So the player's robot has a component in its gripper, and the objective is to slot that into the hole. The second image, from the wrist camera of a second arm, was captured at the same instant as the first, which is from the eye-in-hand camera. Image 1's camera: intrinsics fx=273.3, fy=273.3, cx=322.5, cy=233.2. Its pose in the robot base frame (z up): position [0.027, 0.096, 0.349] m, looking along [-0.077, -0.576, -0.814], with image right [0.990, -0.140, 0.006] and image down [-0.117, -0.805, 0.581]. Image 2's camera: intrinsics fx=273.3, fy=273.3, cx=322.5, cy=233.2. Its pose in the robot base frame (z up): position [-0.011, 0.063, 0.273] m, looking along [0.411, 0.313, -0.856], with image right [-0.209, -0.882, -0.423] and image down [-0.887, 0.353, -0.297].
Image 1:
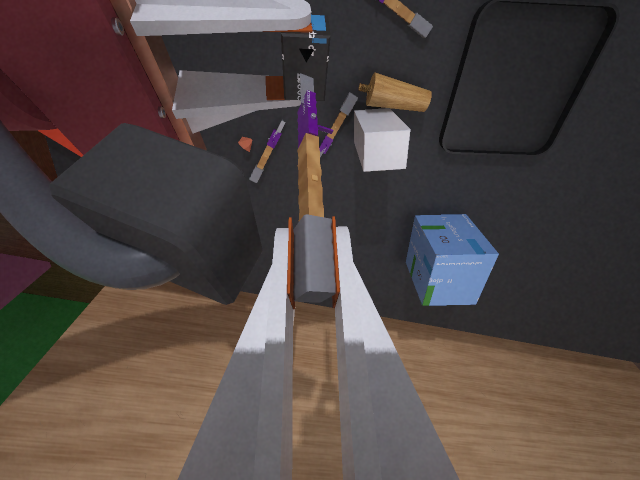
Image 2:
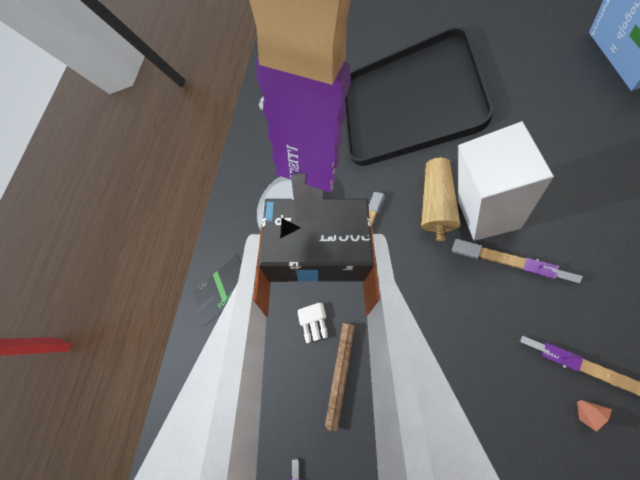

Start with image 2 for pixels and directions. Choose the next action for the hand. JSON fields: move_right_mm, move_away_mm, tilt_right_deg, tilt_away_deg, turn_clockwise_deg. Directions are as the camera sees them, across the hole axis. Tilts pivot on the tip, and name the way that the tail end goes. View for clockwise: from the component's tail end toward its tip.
{"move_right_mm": -5.2, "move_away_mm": 1.4, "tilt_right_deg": -1, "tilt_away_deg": 0, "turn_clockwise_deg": -20}
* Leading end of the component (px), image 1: [305, 79]
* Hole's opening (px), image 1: [306, 53]
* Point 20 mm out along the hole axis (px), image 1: [308, 84]
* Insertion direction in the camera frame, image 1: [-0.06, -0.88, 0.47]
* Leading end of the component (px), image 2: [307, 214]
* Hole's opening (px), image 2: [287, 227]
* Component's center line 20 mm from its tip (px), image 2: [305, 155]
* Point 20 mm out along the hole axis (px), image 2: [277, 182]
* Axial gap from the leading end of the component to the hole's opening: 8 mm
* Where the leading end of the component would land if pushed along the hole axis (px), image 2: [308, 229]
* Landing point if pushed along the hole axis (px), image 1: [304, 66]
